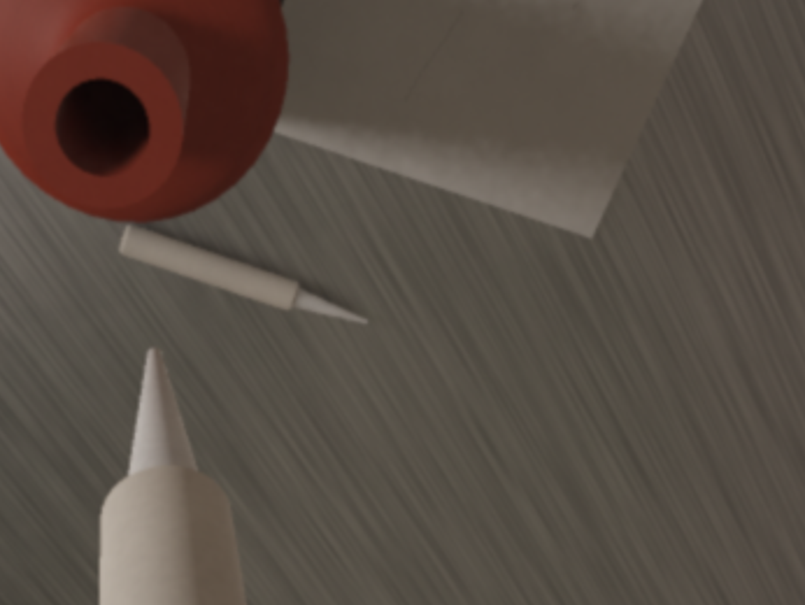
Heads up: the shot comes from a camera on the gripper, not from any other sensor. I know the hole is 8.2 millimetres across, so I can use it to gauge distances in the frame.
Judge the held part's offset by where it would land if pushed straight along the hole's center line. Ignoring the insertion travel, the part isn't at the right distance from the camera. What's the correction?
Bring it closer to the camera.
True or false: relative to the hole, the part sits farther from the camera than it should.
True
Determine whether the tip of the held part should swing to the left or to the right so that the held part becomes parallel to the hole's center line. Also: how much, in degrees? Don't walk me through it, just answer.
Right, 6 deg
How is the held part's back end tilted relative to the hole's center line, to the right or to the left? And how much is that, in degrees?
Right, 6 deg
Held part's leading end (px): (154, 354)
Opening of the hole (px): (102, 128)
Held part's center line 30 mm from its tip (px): (170, 569)
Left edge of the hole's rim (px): (55, 115)
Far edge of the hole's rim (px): (92, 174)
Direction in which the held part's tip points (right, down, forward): [-0.08, -0.56, 0.83]
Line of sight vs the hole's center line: 14 deg
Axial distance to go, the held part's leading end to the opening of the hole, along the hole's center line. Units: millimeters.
Unclear when looking along the axis: probably 0 to 10 mm. A side view would settle it.
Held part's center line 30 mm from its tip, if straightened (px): (128, 551)
